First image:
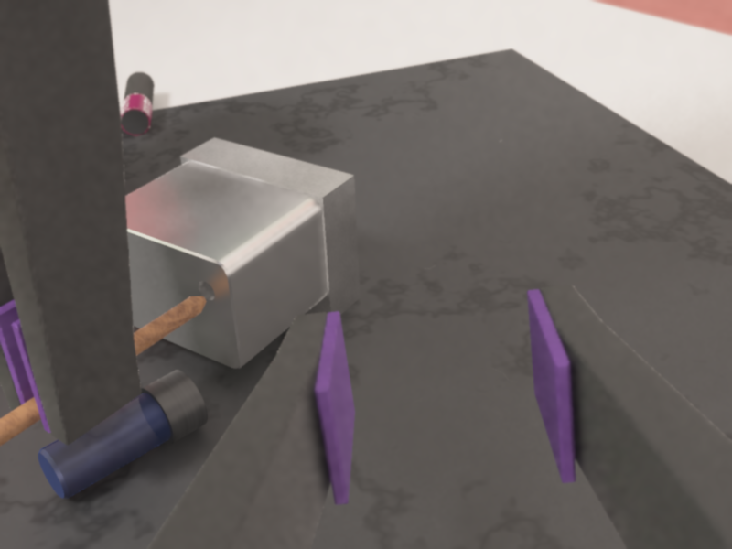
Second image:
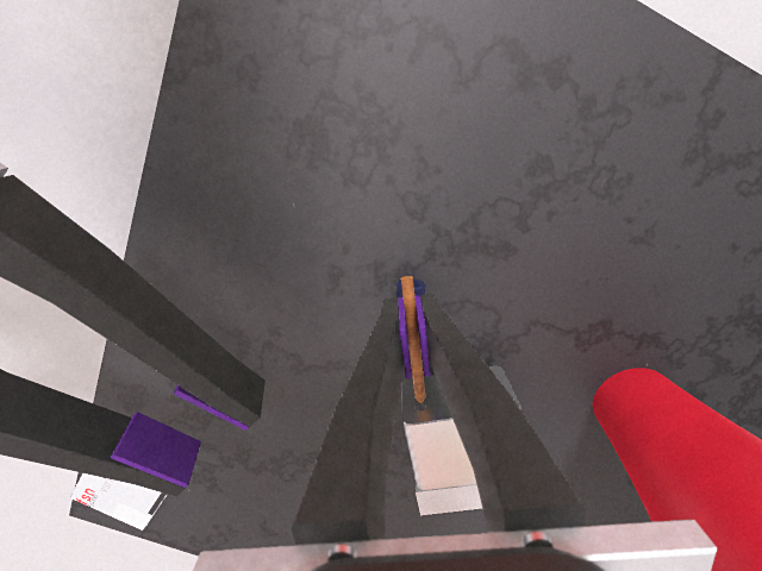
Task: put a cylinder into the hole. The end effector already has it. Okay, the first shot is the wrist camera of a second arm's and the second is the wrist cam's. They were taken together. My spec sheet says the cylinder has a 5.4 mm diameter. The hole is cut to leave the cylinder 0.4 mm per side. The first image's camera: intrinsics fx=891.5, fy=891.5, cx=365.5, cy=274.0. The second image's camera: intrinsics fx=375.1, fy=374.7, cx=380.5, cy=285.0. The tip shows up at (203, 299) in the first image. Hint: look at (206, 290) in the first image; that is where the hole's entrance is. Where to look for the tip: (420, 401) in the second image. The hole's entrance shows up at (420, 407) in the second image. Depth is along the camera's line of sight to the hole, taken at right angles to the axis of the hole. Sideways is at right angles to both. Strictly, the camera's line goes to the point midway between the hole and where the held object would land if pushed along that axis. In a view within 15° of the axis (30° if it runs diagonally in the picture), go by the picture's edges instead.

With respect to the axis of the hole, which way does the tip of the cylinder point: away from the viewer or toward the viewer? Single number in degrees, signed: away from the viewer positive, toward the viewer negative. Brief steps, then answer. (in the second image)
Tip at (420, 401)
50 mm back along its center line: (410, 313)
If it were straight, that would be at (404, 314)
The difference has a component of 0.2 px toward the viewer
At about 0.93 px/mm, that's 0.2 / 0.93 = 0.2 mm
Its tail end leans asin(0.2 / 50) = 0° that way
Answer: 0

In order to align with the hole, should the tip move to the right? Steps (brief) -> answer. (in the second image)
Tip at (420, 401), hole at (420, 407)
Gap along the axis ≈ 1.1 mm
Pushed straight in, it lands at (421, 403)
Its miss has a component of 1.7 px to the right
Scale that way ≈ 1.97 px/mm
Offset = 1.7 / 1.97 = 0.9 mm
Answer: No

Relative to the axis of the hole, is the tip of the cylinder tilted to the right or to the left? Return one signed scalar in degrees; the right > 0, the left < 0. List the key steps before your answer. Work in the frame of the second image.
Tip at (420, 401)
50 mm back along its center line: (410, 313)
If it were straight, that would be at (404, 314)
The difference has a component of 6.8 px to the right
At about 2.16 px/mm, that's 6.8 / 2.16 = 3.1 mm
Its tail end leans asin(3.1 / 50) = 4° that way, so its tip points to the left
Answer: -4

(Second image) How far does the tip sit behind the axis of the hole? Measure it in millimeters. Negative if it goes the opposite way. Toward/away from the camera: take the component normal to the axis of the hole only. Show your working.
The second image: tip at (420, 401), hole at (420, 407)
The first image: tip at (203, 299), hole at (206, 290)
Let g be the gap along the axis, d the offset away from the second image's camera, and s the offset to the right in the second image
s ≈ 0.9 mm
In the second image it looks 2.5 mm out along the axis: 0.78 g + 0.63 d = 2.5
In the first image it looks 1.5 mm across the axis (down is positive): 0.78 d - 0.62 s = 1.5
Solving: g = 1.1 mm, d = 2.6 mm
Answer: 2.6

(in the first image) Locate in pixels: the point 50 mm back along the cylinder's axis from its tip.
(56, 395)

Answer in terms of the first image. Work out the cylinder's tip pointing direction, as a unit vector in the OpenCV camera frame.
[0.60, -0.45, 0.66]

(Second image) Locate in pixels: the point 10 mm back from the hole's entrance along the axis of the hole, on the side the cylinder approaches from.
(417, 390)

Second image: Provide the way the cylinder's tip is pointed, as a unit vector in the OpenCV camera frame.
[0.13, 0.93, 0.35]

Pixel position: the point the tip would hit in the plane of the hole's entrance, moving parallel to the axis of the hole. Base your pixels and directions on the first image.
(205, 297)

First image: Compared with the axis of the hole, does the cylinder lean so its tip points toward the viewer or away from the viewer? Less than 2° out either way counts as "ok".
Toward
